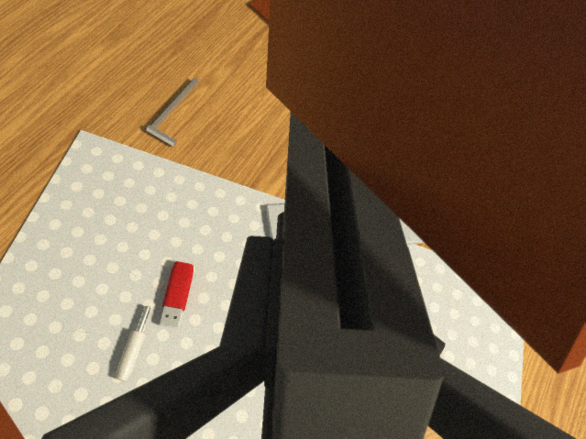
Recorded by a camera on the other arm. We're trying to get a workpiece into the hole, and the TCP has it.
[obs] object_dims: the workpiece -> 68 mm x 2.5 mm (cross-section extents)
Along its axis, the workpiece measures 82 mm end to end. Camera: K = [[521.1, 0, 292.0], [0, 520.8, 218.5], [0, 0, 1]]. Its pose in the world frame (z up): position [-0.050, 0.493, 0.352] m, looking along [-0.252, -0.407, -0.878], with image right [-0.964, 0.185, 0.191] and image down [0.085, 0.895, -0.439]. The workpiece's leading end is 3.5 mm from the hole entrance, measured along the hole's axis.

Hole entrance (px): (336, 165)
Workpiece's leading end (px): (364, 176)
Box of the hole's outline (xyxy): [319, 90, 373, 328]
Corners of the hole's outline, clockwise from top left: (319, 90), (334, 91), (373, 328), (340, 327)
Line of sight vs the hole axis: 64°
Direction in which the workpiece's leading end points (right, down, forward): [-0.08, 0.83, 0.55]
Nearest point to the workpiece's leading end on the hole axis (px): (339, 144)
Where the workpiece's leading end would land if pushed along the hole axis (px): (361, 199)

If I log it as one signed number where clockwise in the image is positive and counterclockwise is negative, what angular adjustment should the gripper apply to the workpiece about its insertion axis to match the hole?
24°

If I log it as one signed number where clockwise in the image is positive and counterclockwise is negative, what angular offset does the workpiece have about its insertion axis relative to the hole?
-24°

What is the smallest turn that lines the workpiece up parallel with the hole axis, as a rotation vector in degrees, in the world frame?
[1, 0, 0]

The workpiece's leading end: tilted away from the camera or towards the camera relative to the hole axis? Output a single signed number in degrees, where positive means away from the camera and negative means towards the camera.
1

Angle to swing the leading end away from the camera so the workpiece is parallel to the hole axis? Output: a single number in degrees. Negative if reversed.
-1

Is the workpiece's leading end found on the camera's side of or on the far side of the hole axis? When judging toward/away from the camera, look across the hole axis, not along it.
Camera's side

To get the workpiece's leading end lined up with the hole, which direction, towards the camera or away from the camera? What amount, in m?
Away, 0.0093 m

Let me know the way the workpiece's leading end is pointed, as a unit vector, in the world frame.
[0.01, 0.51, -0.86]

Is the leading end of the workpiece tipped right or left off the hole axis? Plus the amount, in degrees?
Left, 1°

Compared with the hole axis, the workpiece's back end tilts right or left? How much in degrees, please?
Right, 1°
